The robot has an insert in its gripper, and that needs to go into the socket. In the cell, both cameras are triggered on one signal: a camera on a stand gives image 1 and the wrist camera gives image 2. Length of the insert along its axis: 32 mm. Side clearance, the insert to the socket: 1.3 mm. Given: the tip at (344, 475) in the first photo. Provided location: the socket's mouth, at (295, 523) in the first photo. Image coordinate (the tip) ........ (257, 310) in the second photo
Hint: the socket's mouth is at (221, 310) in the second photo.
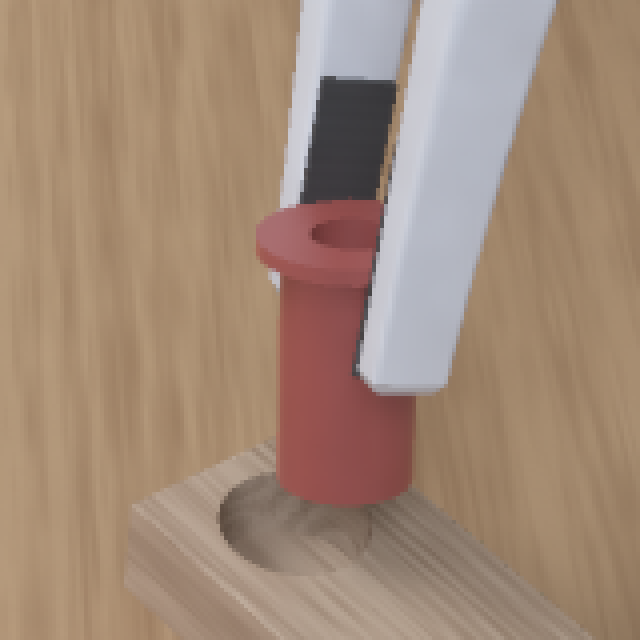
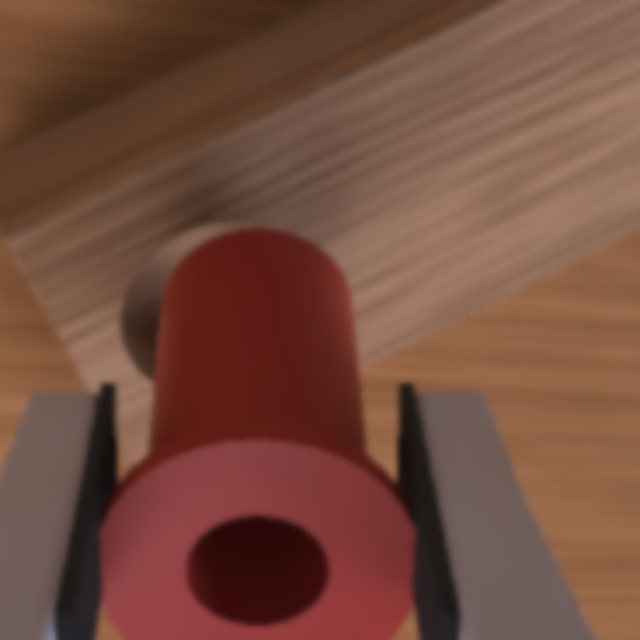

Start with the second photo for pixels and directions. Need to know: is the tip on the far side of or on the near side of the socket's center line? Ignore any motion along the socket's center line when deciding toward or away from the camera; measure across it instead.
near side
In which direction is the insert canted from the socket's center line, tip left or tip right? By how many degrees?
15 degrees right
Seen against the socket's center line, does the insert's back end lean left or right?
left
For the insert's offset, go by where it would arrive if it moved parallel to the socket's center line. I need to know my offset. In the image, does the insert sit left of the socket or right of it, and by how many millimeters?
Right of it, 3 mm
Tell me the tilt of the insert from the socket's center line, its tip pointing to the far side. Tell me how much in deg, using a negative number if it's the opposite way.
+6
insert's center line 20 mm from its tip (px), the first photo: (349, 327)
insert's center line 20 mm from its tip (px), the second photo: (257, 458)
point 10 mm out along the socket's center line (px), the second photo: (248, 372)
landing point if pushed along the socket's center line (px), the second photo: (234, 262)
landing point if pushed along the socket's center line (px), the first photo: (337, 523)
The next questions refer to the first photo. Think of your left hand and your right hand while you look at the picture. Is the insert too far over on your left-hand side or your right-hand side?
It's too far over on the right-hand side.
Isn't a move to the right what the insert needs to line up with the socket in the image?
No
